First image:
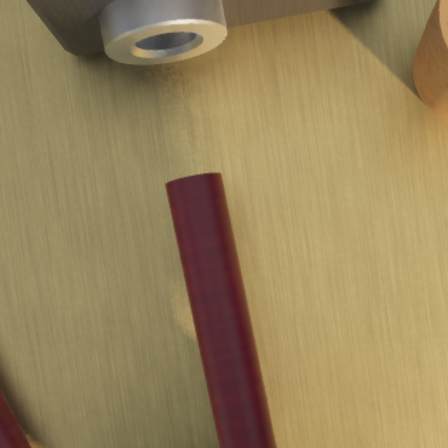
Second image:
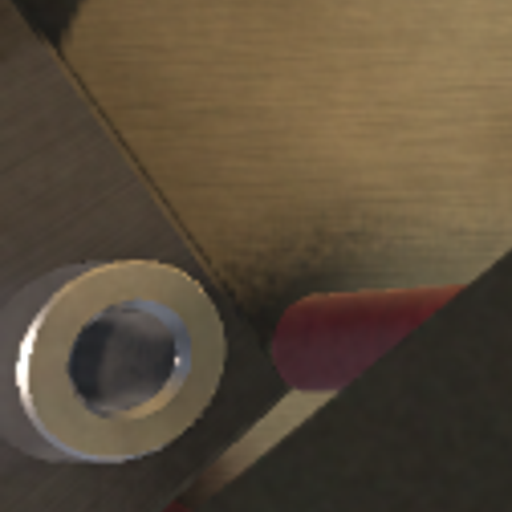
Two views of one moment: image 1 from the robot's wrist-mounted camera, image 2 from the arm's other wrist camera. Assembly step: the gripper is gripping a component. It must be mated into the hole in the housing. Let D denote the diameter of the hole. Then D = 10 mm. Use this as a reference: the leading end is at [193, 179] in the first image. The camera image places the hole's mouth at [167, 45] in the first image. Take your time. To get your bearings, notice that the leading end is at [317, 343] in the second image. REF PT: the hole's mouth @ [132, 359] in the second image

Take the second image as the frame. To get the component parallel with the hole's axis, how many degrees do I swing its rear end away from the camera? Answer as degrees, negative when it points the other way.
0

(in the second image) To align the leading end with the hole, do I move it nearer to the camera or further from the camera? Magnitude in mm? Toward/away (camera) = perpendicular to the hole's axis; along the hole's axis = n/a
1.0 mm nearer
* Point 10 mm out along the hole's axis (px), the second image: [213, 357]

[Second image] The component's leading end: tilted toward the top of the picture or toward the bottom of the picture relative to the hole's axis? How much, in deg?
1° down

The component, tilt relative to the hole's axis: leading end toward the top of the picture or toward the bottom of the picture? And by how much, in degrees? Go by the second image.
1° down
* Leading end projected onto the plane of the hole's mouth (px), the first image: [168, 47]
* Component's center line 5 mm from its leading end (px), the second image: [360, 340]
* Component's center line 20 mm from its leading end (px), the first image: [218, 300]
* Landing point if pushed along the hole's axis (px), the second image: [144, 348]
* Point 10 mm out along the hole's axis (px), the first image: [178, 108]

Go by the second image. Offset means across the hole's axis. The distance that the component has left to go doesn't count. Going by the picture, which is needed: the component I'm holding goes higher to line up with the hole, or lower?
lower

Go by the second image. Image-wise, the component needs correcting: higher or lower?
Lower
